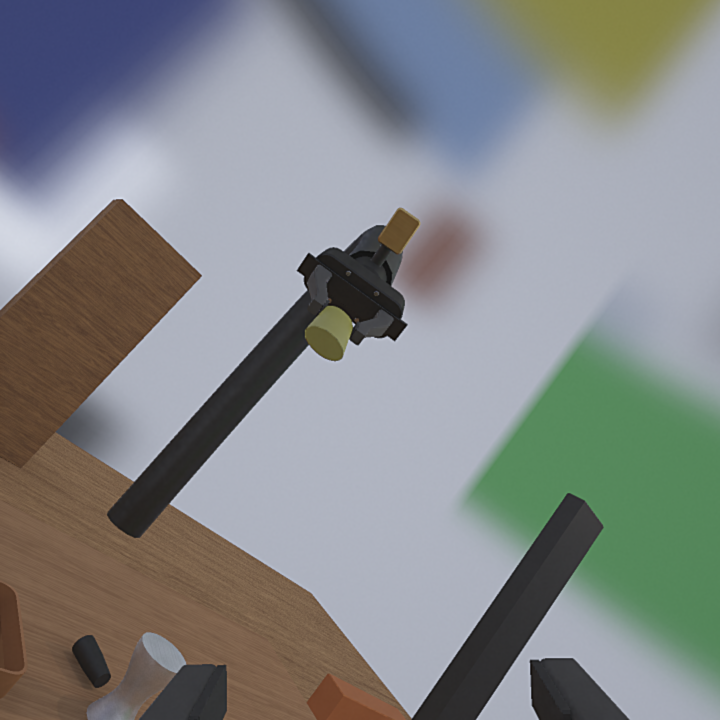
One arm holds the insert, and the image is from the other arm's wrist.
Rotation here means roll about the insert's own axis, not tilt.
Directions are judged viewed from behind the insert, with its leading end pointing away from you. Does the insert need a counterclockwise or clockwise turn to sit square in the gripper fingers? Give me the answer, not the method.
clockwise
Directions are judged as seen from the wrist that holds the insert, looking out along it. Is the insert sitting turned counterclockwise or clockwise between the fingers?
counterclockwise
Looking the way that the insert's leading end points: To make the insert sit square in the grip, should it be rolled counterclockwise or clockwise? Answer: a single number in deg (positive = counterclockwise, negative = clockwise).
-6
